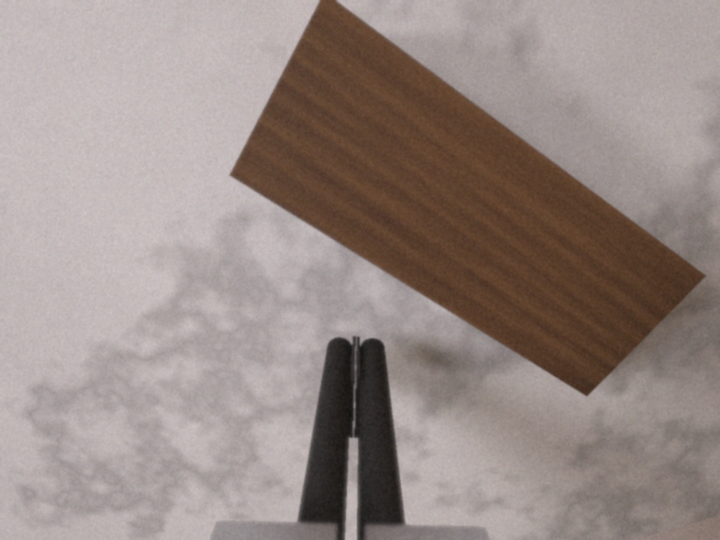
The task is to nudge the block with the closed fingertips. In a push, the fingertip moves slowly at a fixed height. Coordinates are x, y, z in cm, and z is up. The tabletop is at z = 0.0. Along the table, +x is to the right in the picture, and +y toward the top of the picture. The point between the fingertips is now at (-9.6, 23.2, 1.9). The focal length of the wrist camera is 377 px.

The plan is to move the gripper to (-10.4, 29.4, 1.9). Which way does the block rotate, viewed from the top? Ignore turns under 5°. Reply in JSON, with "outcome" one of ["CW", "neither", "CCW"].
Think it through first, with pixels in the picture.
The push goes from (355, 364) to (327, 169).
In the picture, it goes mostly up.
The center of mass is at (461, 216). Projected to the push's height, it's at (465, 219).
The push's line passes left of the center of mass.
Pushing up, left of the center of mass, turns it clockwise.
Answer: {"outcome": "CW"}
